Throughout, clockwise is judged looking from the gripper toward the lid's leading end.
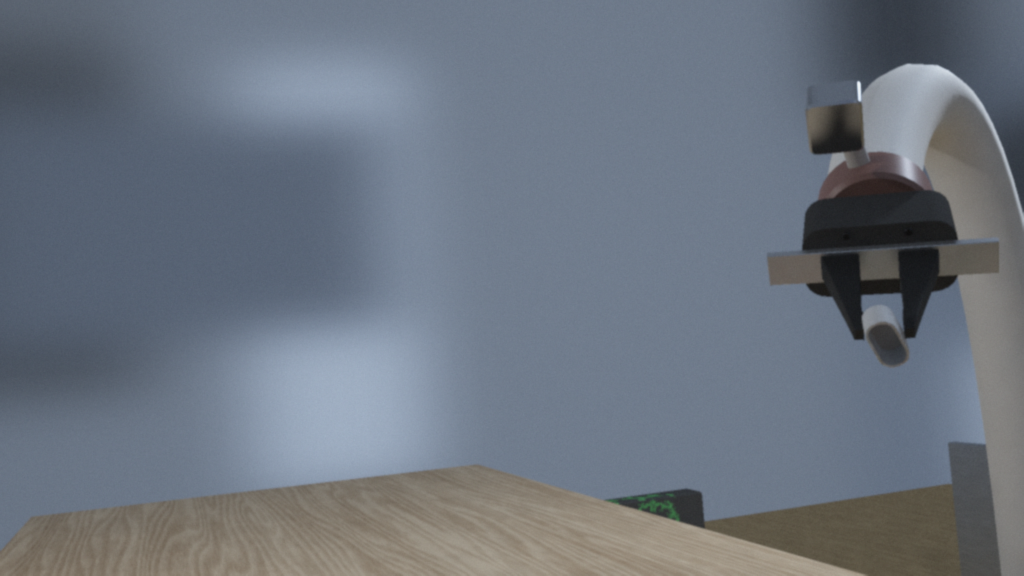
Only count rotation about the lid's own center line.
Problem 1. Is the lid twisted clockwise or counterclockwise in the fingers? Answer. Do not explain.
clockwise
